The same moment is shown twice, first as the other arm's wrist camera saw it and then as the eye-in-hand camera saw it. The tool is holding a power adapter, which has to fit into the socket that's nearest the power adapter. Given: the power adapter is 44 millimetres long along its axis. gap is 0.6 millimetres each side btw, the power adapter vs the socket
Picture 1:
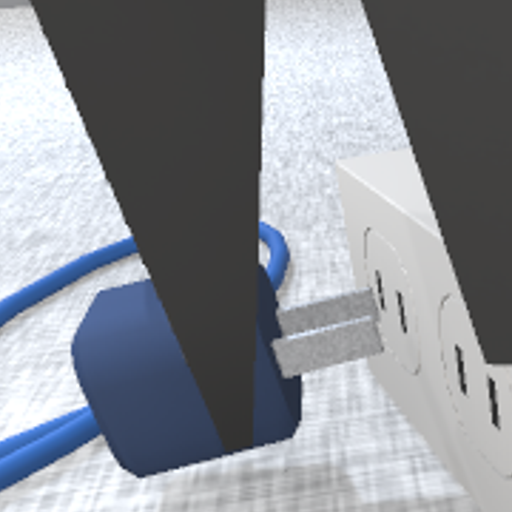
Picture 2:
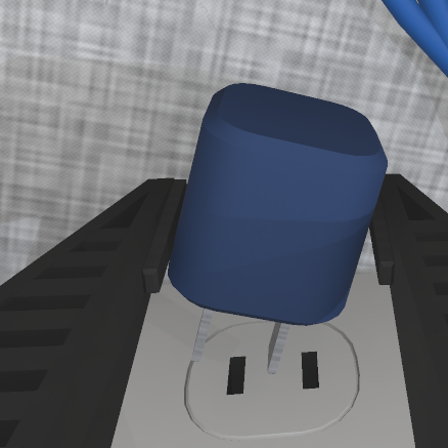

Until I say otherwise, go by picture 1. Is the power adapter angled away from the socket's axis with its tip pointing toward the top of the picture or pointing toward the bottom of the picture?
Up
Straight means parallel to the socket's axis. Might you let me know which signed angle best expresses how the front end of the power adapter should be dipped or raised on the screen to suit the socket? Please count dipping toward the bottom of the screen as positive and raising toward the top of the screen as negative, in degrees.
+2°
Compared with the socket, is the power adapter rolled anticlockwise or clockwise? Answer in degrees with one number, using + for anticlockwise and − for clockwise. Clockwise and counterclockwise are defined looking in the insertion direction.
-2
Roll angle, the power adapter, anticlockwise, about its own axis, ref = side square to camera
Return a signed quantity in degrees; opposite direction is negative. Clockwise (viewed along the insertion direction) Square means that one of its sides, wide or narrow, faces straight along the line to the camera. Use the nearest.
-23
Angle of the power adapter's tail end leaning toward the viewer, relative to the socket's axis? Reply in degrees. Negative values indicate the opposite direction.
-17
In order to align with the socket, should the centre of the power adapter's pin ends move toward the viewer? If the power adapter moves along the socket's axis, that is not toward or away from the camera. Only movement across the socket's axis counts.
No
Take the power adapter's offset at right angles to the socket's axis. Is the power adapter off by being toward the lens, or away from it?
Toward the lens, 6.0 mm.
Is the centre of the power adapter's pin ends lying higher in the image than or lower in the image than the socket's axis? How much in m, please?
Lower, 0.0023 m
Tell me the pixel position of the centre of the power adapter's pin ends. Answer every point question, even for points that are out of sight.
(377, 318)
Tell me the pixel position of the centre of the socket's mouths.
(390, 301)
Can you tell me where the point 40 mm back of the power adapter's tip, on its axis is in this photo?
(136, 379)
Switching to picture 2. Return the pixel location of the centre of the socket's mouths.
(273, 372)
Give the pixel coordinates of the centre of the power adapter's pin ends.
(235, 355)
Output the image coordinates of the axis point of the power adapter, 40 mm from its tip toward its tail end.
(293, 140)
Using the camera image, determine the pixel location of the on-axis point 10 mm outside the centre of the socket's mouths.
(272, 327)
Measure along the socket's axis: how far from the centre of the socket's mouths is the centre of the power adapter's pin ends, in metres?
0.0043 m
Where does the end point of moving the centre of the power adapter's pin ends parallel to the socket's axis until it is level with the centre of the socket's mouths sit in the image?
(236, 374)
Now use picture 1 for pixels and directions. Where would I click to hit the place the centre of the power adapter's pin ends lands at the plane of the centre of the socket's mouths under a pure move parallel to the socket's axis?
(402, 312)
